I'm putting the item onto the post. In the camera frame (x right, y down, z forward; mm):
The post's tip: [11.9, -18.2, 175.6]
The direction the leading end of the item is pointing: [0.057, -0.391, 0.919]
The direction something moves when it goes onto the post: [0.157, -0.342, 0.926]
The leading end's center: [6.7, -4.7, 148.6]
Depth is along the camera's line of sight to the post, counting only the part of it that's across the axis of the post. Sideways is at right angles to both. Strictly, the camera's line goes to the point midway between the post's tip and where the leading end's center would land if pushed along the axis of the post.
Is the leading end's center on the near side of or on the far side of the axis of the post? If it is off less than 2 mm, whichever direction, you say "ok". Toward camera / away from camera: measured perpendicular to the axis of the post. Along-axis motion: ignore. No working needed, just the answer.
Far side
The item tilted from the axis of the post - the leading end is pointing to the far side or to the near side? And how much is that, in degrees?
1° to the near side
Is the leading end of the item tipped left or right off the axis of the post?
Left
